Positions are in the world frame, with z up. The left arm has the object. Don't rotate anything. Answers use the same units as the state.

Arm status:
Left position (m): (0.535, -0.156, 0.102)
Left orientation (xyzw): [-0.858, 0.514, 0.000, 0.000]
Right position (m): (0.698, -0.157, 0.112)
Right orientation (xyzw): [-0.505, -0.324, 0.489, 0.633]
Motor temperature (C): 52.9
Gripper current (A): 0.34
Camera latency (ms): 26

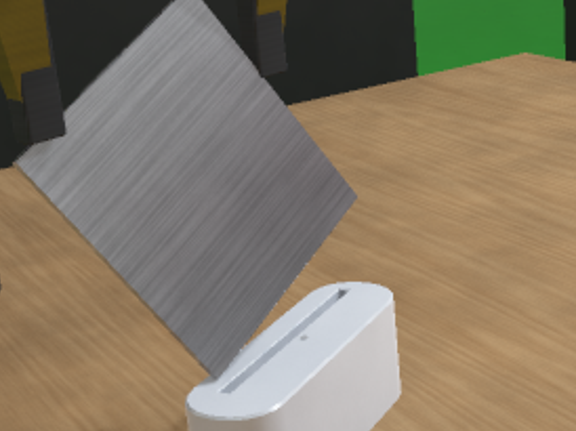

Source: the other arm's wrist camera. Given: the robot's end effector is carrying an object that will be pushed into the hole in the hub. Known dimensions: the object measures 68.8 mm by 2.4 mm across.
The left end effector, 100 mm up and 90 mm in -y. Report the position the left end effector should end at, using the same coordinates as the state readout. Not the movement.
(0.535, -0.246, 0.202)
